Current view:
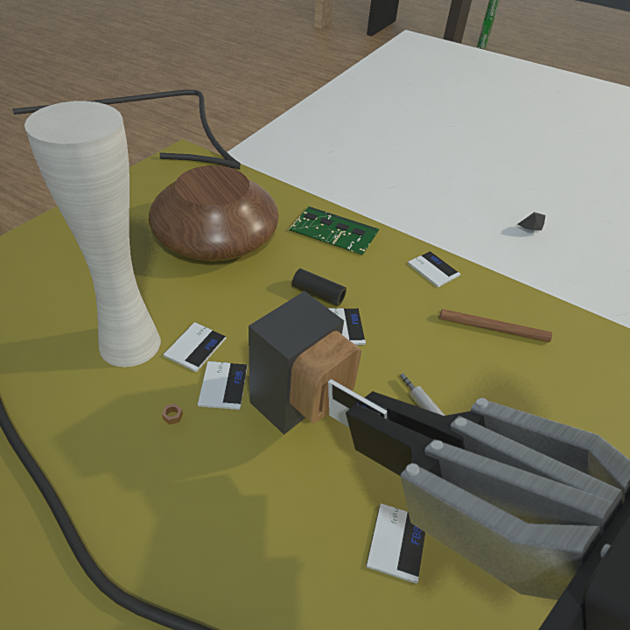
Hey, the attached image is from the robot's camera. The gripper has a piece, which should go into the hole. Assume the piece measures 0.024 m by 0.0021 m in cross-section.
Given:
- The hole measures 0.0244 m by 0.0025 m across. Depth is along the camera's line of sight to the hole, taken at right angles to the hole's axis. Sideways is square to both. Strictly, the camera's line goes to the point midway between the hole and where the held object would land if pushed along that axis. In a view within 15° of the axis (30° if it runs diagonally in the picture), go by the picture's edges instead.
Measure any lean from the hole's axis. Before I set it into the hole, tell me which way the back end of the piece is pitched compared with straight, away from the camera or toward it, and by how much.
Toward the camera by 5°

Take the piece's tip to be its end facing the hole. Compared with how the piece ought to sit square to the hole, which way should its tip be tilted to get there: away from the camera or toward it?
Toward it

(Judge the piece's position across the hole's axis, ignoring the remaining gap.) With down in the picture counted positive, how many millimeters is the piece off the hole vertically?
-3.2 mm

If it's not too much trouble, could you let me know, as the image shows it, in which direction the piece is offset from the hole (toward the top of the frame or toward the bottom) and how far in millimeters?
Toward the top of the frame, 3.2 mm

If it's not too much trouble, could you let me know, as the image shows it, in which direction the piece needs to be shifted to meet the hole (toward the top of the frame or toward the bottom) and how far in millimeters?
Toward the bottom of the frame, 3.2 mm

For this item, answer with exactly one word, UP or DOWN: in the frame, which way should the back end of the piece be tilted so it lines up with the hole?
DOWN

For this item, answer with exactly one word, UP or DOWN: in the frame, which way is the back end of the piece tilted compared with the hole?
UP

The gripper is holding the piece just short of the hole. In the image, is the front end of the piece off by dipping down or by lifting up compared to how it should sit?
down

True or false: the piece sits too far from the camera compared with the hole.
False

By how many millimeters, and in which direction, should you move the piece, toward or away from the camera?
5.6 mm away from the camera

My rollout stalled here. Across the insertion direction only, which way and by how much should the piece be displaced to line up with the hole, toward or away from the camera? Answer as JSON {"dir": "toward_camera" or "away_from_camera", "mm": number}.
{"dir": "away_from_camera", "mm": 5.6}
